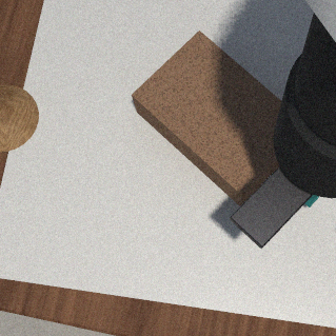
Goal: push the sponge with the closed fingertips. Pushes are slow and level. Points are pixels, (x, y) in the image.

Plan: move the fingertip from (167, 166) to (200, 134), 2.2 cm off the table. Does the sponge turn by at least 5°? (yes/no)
no
